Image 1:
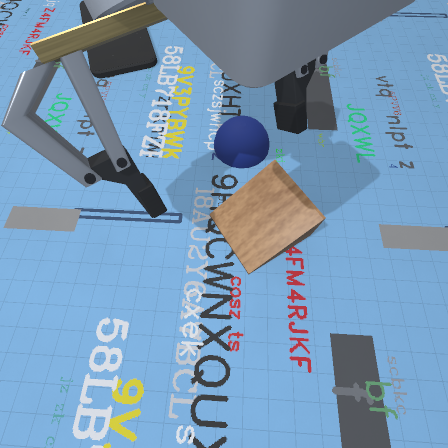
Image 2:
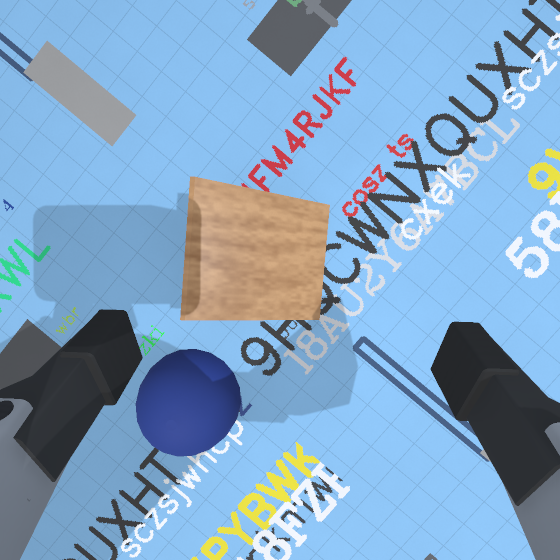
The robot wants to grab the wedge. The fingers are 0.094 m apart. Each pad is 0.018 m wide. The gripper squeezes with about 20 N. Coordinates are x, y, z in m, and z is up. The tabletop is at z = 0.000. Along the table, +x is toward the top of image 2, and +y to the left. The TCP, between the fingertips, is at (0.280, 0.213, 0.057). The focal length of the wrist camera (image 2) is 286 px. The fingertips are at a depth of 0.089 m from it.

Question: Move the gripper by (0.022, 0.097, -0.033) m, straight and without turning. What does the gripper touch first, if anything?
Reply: The wedge

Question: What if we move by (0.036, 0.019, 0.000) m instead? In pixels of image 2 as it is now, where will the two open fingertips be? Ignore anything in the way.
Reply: (73, 221) and (377, 230)

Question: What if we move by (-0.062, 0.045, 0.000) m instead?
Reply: (4, 521) and (291, 537)

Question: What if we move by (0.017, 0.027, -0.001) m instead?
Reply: (54, 279) and (349, 289)

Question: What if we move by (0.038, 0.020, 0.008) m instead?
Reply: (49, 210) and (383, 219)

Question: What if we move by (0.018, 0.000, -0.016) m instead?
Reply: (158, 276) and (416, 284)

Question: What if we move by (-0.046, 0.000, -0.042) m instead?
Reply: (185, 411) and (388, 420)

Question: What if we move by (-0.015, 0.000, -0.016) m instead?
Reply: (160, 364) and (414, 374)

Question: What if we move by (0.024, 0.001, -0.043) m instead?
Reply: (182, 262) and (388, 268)
